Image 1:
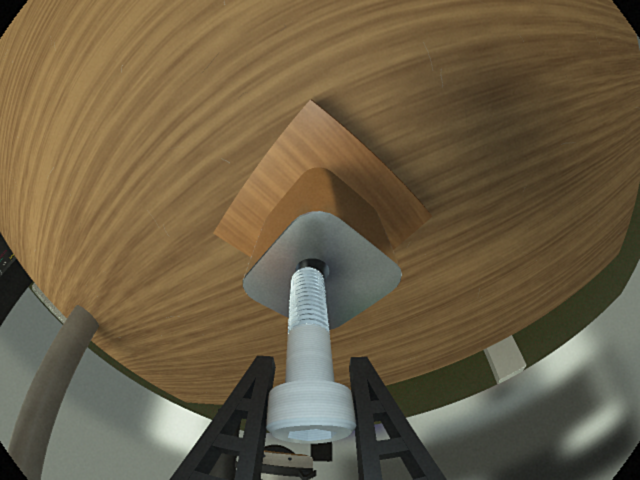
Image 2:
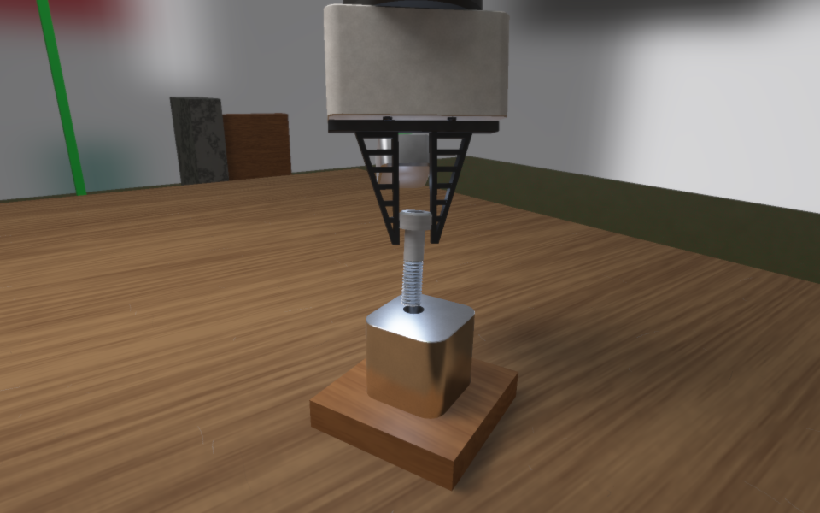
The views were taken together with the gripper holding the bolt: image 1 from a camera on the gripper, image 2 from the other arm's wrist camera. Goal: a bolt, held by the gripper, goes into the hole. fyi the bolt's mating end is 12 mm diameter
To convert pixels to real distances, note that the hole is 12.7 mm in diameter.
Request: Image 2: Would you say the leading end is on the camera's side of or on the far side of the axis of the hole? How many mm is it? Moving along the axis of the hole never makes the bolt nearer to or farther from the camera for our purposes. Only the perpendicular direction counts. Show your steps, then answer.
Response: Image 2: leading end at (411, 303), hole at (413, 309)
Image 1: leading end at (307, 280), hole at (312, 271)
Let g be the gap along the axis, d the offset away from image 2's camera, and s the offset to the right in image 2
s ≈ -1.4 mm
In image 2 it looks 3.3 mm out along the axis: 0.91 g + 0.42 d = 3.3
In image 1 it looks 3.2 mm out along the axis: 0.67 g - 0.73 d + 0.09 s = 3.2
Solving: g = 4.0 mm, d = -0.9 mm
Final answer: Camera's side, 0.9 mm

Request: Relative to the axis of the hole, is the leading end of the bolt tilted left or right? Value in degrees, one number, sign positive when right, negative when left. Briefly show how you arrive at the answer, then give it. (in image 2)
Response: Leading end at (411, 303)
50 mm back along its center line: (415, 219)
If it were straight, that would be at (412, 221)
The difference has a component of 2.6 px right
At about 1.78 px/mm, that's 2.6 / 1.78 = 1.5 mm
Its tail end leans asin(1.5 / 50) = 2° that way, so its leading end points left
Final answer: -2

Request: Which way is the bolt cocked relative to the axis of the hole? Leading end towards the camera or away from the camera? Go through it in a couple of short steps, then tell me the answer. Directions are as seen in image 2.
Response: Leading end at (411, 303)
50 mm back along its center line: (415, 219)
If it were straight, that would be at (412, 221)
The difference has a component of 2.9 px away from the camera
At about 0.46 px/mm, that's 2.9 / 0.46 = 6.3 mm
Its tail end leans asin(6.3 / 50) = 7° that way, so its leading end points towards the camera
Final answer: Towards

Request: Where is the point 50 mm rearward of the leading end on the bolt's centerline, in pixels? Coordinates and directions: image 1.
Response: (311, 417)

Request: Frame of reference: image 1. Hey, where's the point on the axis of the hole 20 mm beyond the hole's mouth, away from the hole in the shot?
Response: (310, 314)

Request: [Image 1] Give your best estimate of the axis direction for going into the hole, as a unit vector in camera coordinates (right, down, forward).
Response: [0.00, -0.57, 0.82]

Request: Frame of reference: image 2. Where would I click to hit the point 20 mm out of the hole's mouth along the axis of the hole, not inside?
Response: (414, 277)

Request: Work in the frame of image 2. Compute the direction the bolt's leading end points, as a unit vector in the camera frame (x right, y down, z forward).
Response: [-0.05, 0.98, 0.20]

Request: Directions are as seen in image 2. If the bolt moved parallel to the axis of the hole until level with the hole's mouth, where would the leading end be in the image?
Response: (411, 309)

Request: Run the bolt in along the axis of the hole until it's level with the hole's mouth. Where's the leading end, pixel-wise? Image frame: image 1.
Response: (308, 272)
